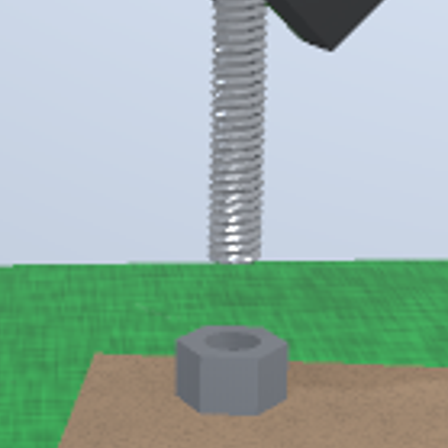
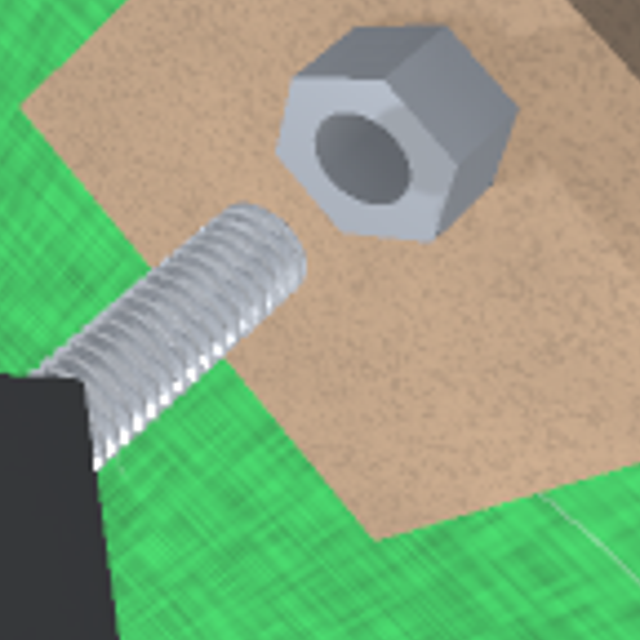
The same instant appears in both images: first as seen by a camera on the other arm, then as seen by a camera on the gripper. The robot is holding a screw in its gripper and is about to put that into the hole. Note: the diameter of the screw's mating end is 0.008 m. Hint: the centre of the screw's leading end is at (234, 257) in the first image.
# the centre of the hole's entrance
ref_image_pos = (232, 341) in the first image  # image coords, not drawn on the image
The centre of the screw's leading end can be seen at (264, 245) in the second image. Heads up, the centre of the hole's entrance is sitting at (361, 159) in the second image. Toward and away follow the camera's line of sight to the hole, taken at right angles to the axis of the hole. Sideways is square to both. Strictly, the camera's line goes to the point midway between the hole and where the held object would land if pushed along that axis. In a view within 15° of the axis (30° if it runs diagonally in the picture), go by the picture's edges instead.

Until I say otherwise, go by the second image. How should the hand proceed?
It's lined up and straight, so guide it straight in.
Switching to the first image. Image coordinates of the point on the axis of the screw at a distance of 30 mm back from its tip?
(239, 49)
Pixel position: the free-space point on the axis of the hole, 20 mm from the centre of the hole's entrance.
(235, 209)
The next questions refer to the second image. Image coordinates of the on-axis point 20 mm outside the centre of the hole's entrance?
(207, 296)
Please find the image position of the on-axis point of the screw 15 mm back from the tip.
(137, 356)
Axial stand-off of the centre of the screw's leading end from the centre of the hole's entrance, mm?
12.9 mm
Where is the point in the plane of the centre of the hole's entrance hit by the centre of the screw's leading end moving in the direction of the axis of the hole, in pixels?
(360, 159)
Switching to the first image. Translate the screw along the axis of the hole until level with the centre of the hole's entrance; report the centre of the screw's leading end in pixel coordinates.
(231, 341)
